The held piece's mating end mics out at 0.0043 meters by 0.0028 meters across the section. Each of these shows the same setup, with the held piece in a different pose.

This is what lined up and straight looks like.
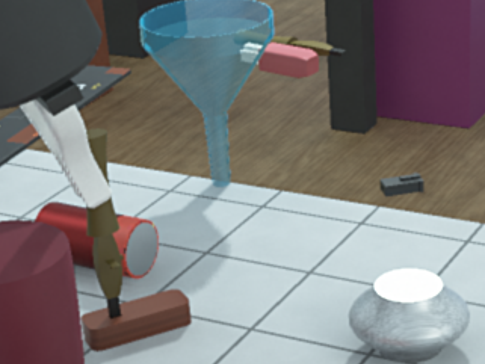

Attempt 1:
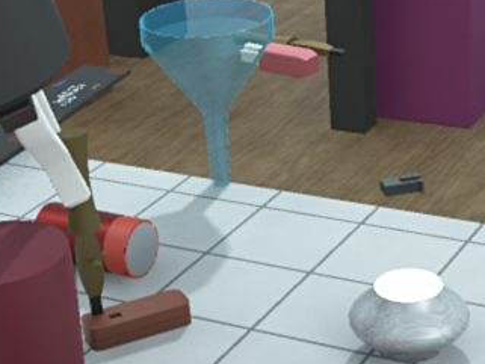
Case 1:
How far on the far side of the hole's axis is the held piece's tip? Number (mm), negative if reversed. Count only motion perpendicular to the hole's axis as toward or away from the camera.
+3.4
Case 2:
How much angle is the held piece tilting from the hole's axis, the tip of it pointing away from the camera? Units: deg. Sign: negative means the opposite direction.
0
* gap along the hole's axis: 0.2 mm

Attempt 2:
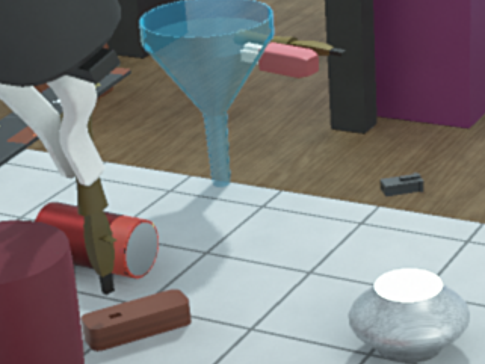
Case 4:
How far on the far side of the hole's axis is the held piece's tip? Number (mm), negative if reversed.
+3.5
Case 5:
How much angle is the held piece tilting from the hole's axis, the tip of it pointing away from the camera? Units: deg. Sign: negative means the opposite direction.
+2
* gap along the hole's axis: 8.9 mm

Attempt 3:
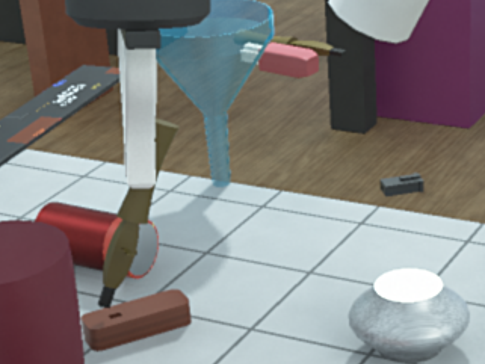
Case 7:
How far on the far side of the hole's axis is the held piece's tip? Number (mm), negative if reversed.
-0.6
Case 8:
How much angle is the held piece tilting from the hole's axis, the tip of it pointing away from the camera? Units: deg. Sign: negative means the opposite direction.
-9
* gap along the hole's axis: 5.1 mm

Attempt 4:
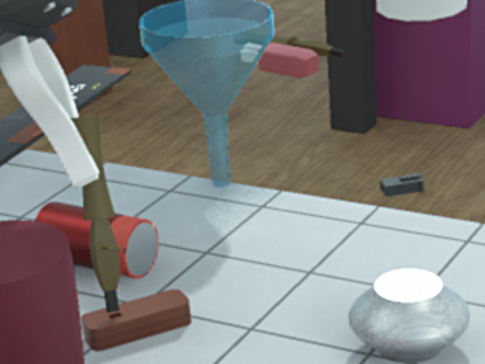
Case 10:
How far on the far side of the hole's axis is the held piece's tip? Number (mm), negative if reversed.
-1.5
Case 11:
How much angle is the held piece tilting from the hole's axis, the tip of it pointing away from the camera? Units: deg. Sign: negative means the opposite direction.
-20
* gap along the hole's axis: 2.8 mm

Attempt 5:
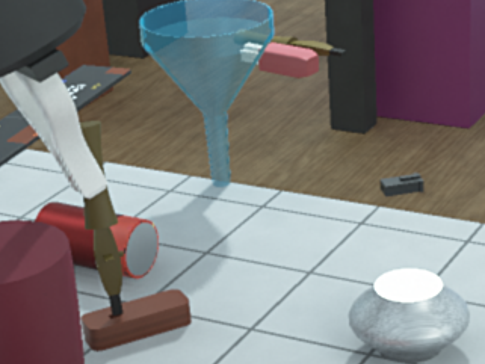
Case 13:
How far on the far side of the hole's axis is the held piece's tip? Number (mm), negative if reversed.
-1.8
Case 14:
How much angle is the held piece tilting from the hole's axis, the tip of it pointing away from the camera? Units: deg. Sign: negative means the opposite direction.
-8
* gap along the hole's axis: 1.5 mm

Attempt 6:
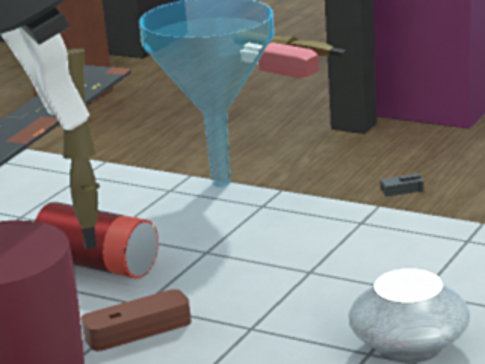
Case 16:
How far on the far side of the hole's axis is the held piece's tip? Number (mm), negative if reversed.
+8.8
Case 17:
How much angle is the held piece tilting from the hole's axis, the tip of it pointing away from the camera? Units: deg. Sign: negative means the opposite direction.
-8
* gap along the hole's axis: 26.8 mm

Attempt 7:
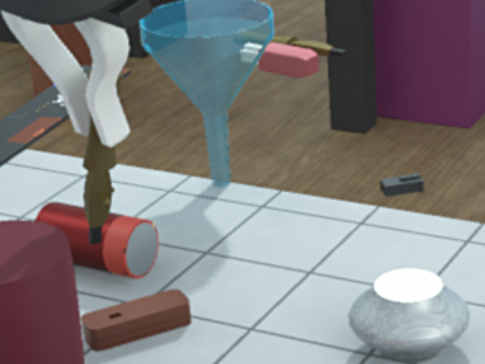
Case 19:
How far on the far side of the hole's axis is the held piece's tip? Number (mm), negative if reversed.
+6.0
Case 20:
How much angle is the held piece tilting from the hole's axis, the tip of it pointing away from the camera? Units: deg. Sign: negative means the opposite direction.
+14
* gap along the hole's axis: 30.4 mm
